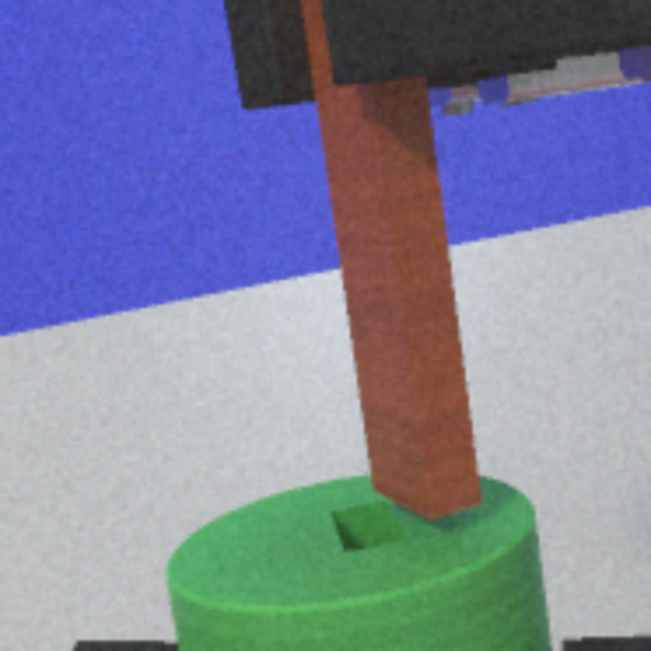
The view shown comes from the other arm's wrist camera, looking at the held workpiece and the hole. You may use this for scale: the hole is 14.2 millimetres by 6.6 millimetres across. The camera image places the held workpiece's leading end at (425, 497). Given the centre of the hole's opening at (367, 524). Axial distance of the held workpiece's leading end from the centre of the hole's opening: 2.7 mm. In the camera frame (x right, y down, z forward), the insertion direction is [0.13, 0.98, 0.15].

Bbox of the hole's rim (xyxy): [330, 500, 407, 552]
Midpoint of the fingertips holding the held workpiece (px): (293, 24)
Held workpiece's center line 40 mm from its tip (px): (373, 120)
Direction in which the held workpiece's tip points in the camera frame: [0.13, 0.98, 0.15]
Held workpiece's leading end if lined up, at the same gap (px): (363, 500)
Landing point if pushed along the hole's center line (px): (429, 521)
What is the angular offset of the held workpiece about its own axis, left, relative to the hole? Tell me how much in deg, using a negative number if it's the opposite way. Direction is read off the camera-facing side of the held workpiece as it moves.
-17
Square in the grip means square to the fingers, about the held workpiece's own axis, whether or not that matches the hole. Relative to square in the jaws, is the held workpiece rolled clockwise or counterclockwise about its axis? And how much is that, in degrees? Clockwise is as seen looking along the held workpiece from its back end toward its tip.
0°
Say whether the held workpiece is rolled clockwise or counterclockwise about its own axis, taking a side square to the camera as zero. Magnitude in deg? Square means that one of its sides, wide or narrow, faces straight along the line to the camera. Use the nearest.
Counterclockwise, 26°
